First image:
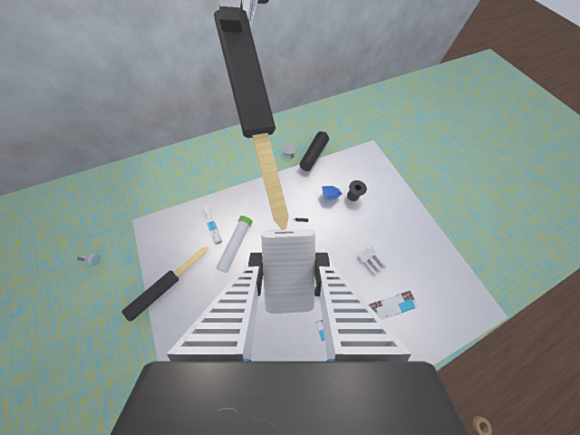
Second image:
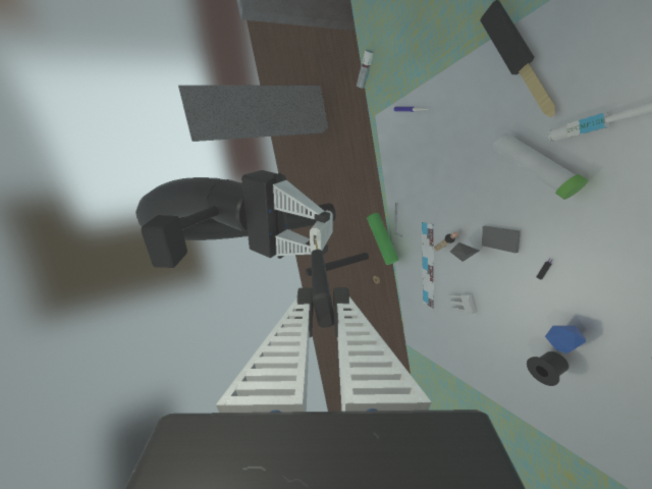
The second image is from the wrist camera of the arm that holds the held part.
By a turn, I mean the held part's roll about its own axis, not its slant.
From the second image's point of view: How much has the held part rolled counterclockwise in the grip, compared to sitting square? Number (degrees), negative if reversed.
11
